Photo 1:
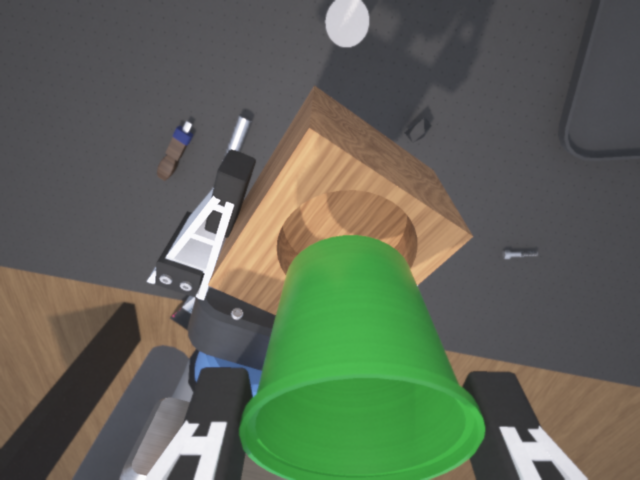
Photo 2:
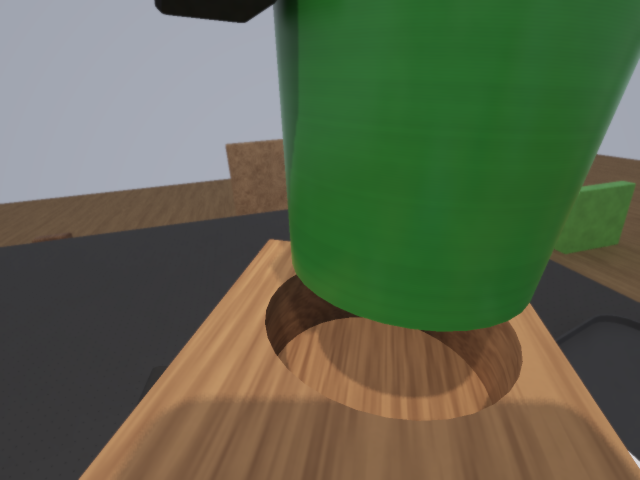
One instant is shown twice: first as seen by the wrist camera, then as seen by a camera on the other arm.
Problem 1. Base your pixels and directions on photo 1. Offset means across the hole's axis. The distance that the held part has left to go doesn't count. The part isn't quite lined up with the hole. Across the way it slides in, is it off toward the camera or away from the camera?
away

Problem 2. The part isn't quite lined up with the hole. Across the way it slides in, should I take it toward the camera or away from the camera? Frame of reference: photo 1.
toward
